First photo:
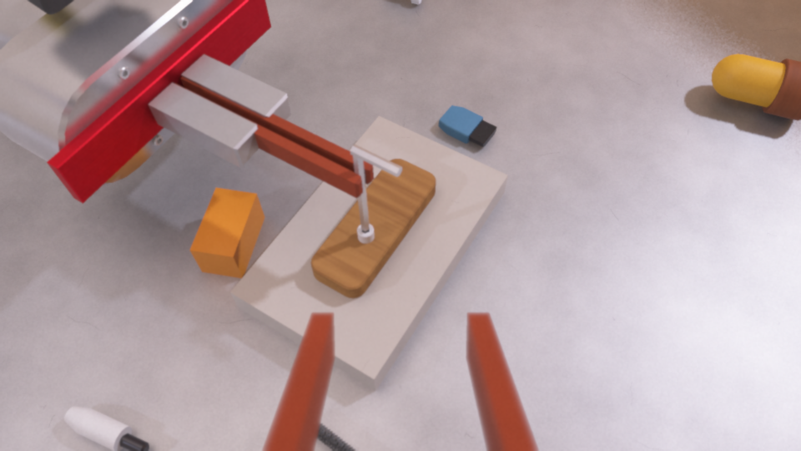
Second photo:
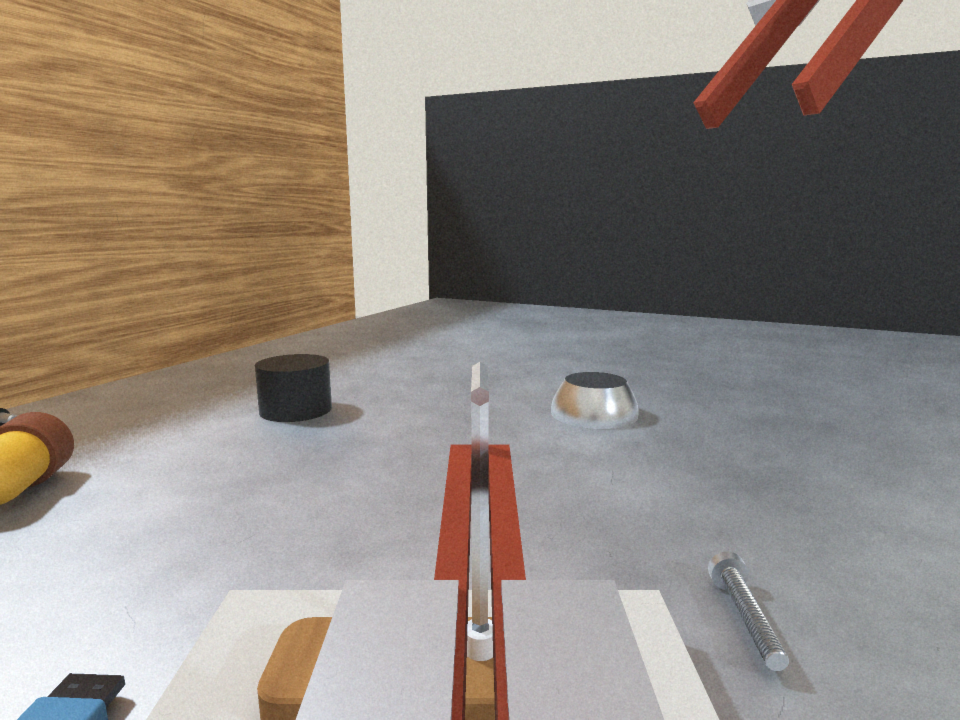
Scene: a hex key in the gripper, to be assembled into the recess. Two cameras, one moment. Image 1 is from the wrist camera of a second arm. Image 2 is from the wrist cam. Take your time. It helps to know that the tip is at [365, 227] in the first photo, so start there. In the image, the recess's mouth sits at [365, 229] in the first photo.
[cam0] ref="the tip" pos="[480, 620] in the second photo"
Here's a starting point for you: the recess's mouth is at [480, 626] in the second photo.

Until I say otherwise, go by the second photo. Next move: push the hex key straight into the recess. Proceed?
Yes. It's lined up and straight, so slide it straight in.
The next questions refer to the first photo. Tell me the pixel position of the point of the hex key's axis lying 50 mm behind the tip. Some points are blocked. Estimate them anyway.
[357, 153]
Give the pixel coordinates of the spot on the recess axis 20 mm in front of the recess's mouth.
[362, 203]
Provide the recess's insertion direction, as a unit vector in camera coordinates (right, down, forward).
[0.01, 0.54, 0.84]
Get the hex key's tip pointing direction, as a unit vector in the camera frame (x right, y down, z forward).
[0.01, 0.54, 0.84]
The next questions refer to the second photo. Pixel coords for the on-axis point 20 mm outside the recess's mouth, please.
[480, 543]
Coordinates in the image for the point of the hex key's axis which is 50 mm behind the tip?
[479, 399]
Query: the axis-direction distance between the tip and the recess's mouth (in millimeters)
1.5 mm
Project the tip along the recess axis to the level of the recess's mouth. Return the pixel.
[480, 626]
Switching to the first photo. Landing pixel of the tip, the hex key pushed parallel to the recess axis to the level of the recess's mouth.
[365, 229]
